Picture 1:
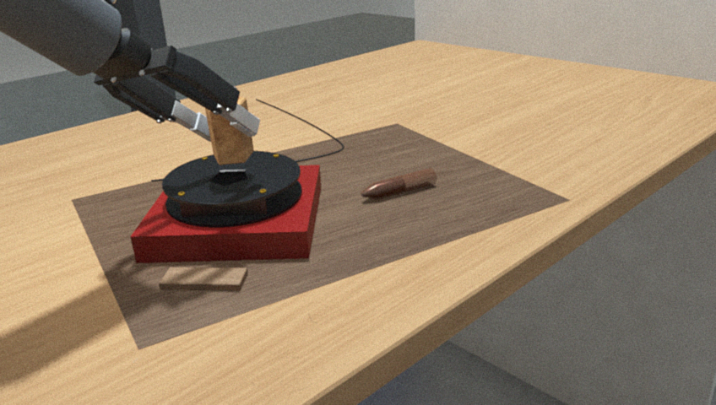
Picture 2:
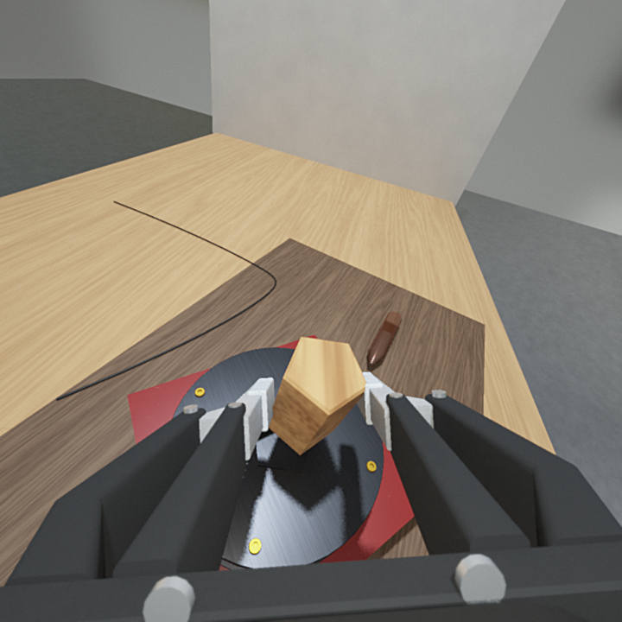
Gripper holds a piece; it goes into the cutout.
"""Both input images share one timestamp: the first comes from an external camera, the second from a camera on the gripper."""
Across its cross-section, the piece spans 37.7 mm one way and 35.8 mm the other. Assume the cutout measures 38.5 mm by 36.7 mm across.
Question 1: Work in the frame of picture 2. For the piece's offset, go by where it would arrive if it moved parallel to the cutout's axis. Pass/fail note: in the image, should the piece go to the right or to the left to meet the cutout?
To the left
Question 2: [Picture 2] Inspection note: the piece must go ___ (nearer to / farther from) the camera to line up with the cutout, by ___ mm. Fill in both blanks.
Nearer to, 4.5 mm
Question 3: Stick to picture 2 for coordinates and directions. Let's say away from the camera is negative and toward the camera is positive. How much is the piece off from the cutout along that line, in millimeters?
-4.5 mm
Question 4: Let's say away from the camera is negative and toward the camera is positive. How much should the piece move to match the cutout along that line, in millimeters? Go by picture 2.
+4.5 mm
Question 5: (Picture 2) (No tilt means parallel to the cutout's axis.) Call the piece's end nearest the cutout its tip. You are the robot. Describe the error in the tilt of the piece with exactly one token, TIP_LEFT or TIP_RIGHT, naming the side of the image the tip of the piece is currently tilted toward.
TIP_LEFT
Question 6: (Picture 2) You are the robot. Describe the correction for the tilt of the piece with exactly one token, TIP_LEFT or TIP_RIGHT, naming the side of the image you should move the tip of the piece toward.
TIP_RIGHT
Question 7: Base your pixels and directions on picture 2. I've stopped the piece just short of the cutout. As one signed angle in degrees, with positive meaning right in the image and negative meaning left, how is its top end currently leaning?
4°
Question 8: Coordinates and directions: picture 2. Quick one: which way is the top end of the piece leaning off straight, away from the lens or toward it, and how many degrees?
Toward the lens, 4°
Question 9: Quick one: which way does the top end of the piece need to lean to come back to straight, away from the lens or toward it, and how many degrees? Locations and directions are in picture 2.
Away from the lens, 4°
